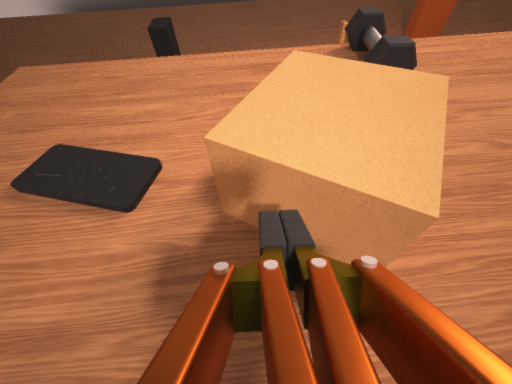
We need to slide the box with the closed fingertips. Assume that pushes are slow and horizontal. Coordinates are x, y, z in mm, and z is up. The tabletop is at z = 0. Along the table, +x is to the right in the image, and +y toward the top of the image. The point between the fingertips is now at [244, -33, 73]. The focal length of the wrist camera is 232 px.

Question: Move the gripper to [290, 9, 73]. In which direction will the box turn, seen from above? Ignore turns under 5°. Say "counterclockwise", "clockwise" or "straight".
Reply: counterclockwise

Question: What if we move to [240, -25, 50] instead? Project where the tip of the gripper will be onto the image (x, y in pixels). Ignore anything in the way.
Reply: [270, 235]

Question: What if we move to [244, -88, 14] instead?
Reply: [280, 361]

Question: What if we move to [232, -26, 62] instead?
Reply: [256, 227]

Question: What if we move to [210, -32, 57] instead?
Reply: [219, 241]
